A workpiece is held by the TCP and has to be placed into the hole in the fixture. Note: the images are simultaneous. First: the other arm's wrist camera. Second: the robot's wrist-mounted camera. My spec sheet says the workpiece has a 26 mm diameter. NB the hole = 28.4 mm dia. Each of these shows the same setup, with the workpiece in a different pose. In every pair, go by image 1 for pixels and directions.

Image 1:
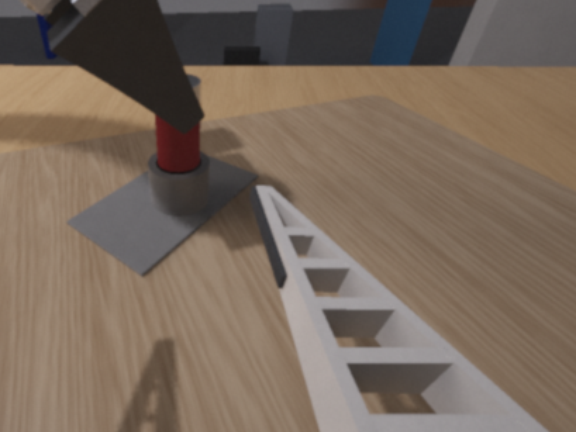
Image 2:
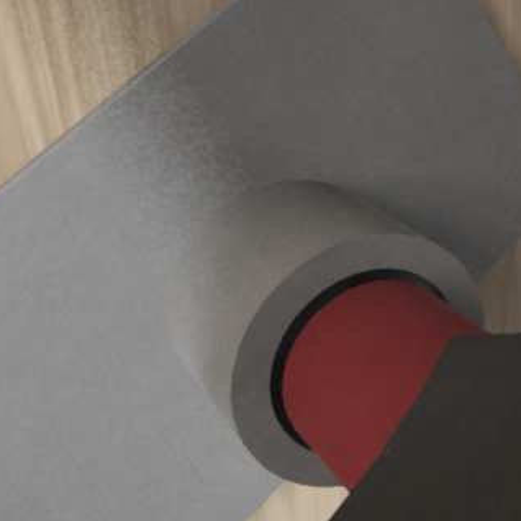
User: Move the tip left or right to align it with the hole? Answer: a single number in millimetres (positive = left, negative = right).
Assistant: 0.0
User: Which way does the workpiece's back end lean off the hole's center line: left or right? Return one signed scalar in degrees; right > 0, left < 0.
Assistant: 0.0

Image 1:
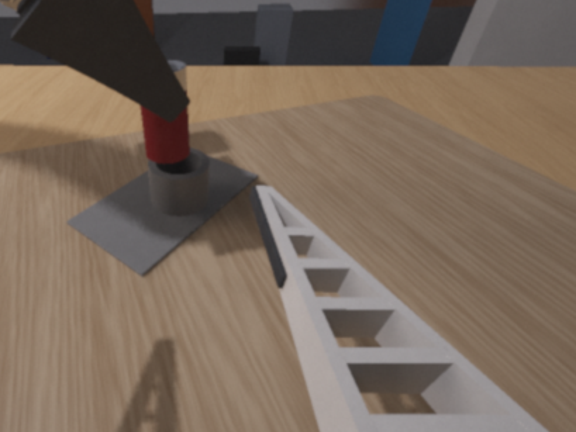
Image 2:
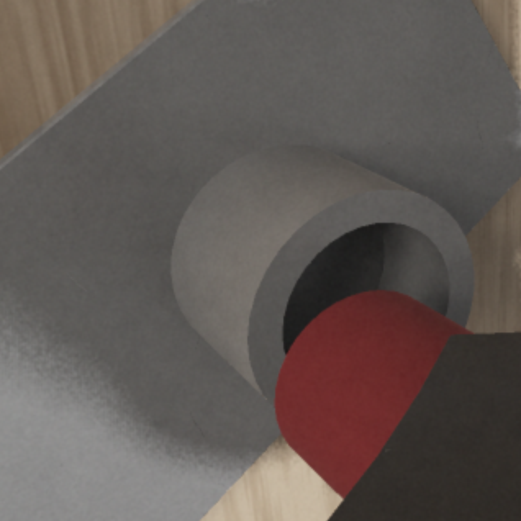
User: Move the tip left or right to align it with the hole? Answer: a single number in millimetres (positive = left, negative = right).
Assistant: -6.3
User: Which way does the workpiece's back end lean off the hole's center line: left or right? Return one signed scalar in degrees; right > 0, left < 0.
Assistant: -1.9
